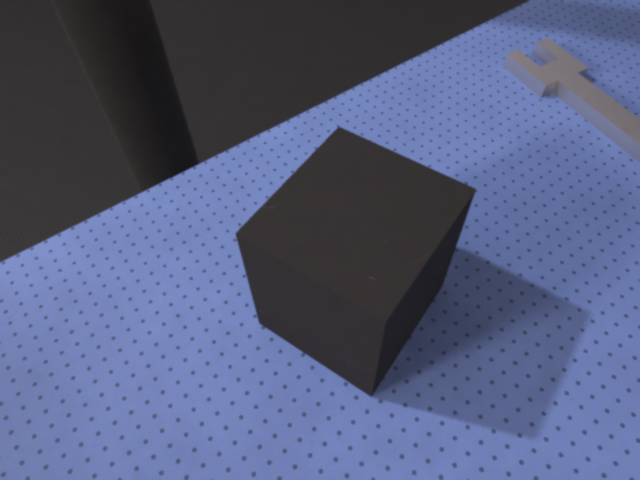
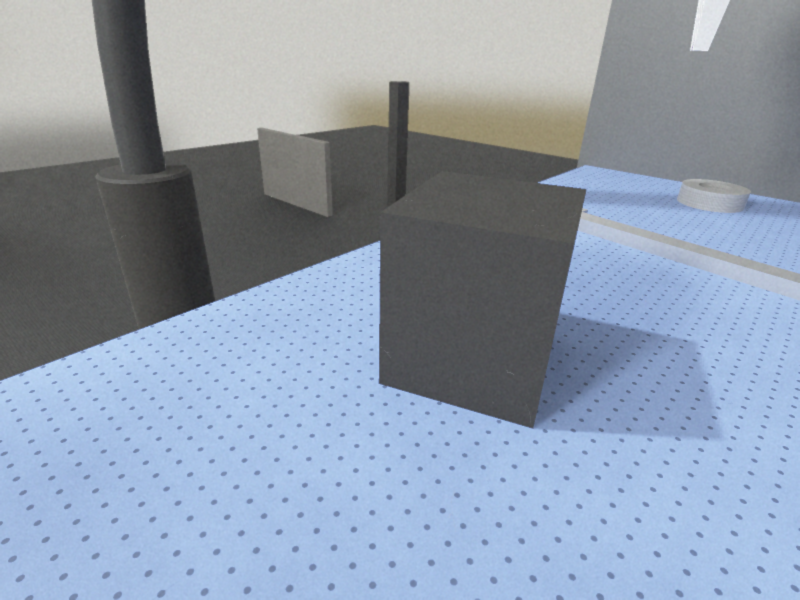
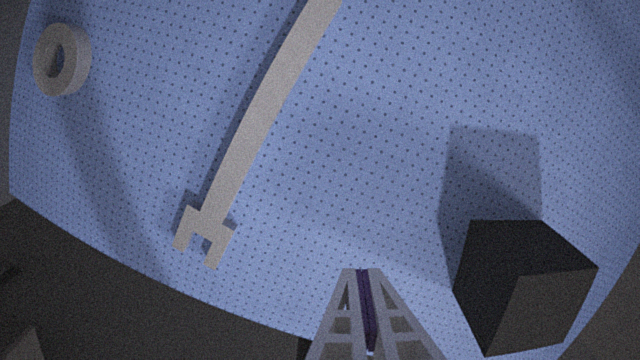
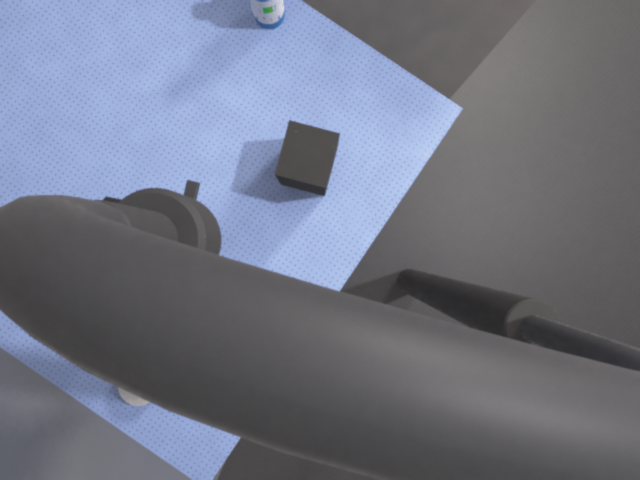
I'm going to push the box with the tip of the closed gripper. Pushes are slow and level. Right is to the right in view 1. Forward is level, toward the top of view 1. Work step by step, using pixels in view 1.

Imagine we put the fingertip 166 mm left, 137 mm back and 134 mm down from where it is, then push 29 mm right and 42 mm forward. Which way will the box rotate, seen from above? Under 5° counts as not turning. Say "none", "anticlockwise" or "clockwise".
Center of mass: (355, 263)
Path: (321, 411) to (376, 330)
Looking along the push, its line passes 21 mm right of the center of mass.
Pushing on the right turns it counterclockwise.
Answer: anticlockwise
